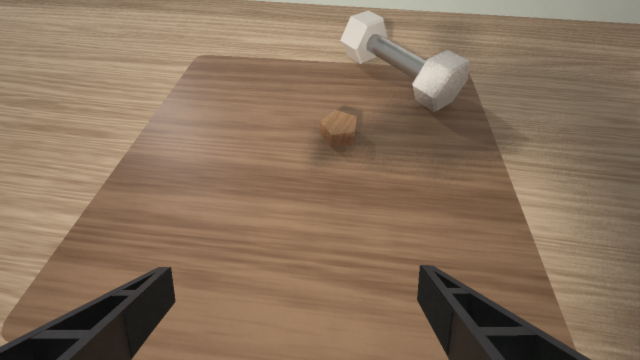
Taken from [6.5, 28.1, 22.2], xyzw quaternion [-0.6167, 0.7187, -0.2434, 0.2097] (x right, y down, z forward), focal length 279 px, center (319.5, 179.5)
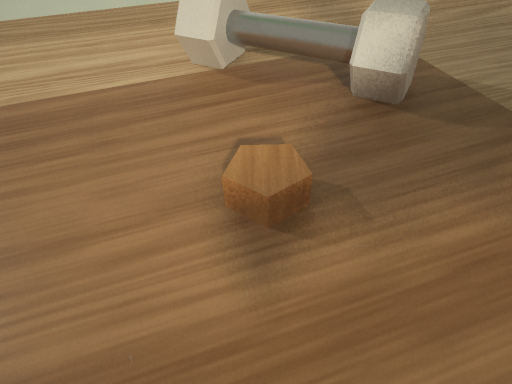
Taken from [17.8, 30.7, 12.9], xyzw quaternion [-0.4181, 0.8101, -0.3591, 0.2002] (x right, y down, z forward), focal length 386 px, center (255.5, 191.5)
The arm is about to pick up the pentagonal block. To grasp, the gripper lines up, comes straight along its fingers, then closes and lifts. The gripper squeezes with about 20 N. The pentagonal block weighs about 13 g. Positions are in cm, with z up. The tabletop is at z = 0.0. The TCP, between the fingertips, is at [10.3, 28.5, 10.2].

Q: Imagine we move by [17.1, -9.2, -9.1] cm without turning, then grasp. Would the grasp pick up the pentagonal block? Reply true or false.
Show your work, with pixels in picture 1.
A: Open fingertips: [323, 136] and [418, 136]
Their height above the table: 1.1 cm
Way in: clear.
The fingers overlap it by 0.9 cm from their tips.
They only catch its edge, so the first finger pushes it aside.
Answer: false

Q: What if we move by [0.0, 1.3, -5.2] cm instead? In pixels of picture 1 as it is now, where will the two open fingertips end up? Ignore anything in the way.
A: [188, 316] and [370, 315]

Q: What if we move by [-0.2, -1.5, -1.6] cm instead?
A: [221, 293] and [441, 292]

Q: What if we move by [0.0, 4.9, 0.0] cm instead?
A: [45, 303] and [301, 301]

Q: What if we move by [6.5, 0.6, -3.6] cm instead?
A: [202, 203] and [358, 202]
